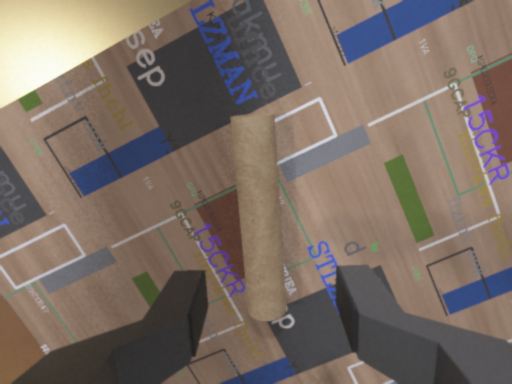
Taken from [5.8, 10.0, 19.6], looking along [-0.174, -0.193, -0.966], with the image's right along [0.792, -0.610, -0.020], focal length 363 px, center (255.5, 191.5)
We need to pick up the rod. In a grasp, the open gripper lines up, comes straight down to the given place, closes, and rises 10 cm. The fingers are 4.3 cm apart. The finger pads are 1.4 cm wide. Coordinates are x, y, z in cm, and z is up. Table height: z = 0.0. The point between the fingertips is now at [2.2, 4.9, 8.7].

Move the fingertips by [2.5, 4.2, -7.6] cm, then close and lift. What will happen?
It's held firmly, and lifts cleanly.

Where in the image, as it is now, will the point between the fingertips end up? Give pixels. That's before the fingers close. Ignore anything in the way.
[257, 122]

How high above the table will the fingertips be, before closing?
1.1 cm
